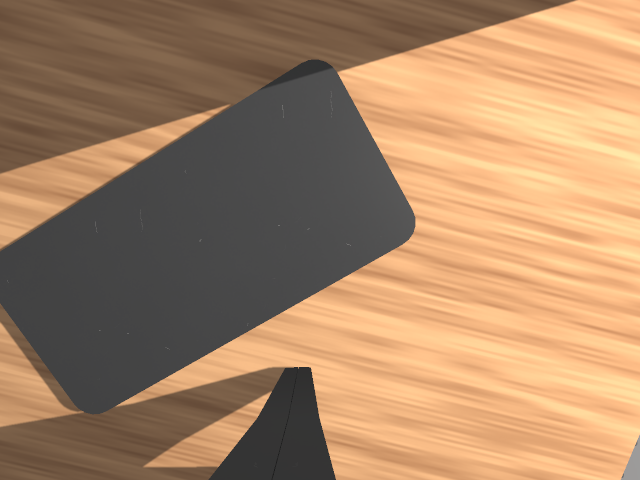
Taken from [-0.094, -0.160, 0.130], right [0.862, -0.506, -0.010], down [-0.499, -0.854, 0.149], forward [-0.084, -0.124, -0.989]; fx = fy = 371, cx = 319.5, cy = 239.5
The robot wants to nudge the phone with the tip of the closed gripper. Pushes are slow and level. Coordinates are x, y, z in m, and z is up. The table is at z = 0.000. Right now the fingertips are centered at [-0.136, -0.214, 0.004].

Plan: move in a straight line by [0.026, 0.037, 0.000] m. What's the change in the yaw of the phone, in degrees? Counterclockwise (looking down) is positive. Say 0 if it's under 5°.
15

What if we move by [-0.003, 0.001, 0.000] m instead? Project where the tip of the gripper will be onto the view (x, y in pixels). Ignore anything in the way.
[290, 374]

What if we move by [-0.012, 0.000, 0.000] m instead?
[269, 387]

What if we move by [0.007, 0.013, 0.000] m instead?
[297, 334]
